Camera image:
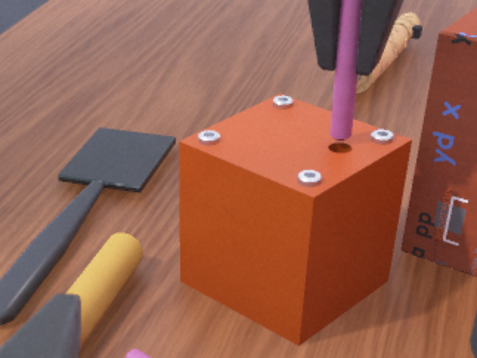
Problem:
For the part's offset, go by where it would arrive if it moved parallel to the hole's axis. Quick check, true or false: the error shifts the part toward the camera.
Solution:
False

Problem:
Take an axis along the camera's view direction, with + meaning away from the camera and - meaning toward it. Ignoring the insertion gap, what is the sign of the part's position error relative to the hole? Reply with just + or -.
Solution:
+

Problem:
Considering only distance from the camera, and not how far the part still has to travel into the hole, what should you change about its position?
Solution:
Move it closer to the camera

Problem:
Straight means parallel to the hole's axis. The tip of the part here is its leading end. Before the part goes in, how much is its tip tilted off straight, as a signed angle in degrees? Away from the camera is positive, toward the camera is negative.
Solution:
+4°

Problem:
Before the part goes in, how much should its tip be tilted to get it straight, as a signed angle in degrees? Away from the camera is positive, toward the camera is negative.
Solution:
-4°
